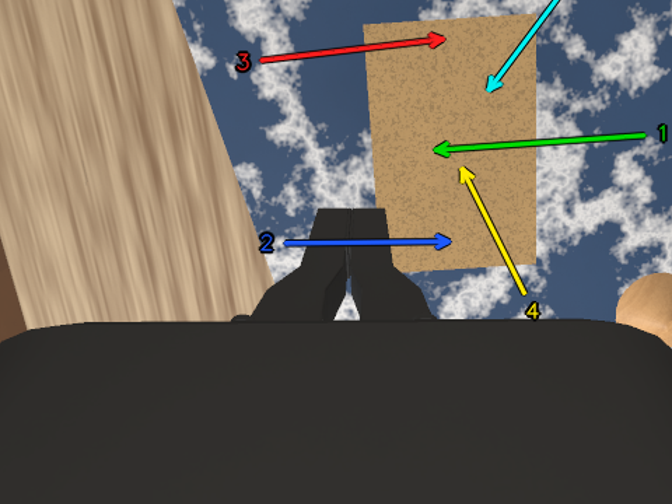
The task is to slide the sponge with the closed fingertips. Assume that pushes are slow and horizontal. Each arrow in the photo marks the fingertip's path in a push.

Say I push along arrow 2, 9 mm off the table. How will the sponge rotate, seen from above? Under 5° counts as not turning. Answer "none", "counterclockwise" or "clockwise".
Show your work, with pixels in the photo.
The push goes from (286, 243) to (448, 241).
In the photo, it goes mostly right.
The center of mass is at (450, 145).
The push's line passes below the center of mass.
Pushing right, below the center of mass, turns it counterclockwise.
Answer: counterclockwise
